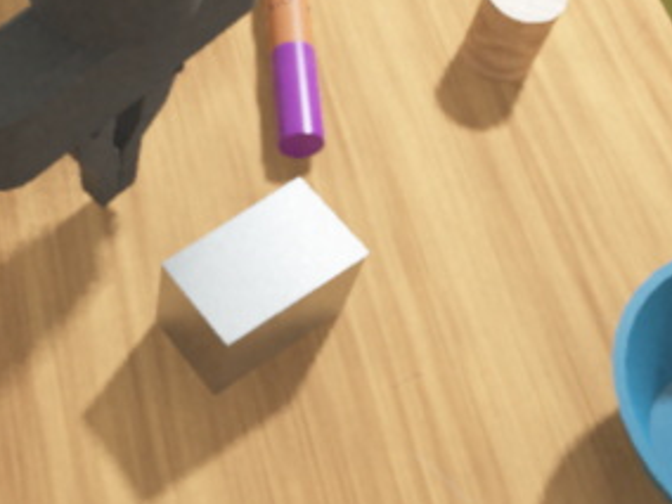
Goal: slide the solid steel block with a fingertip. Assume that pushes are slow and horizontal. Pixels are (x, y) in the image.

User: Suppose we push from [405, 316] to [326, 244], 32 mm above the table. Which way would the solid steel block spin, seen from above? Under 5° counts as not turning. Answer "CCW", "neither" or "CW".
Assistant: CCW
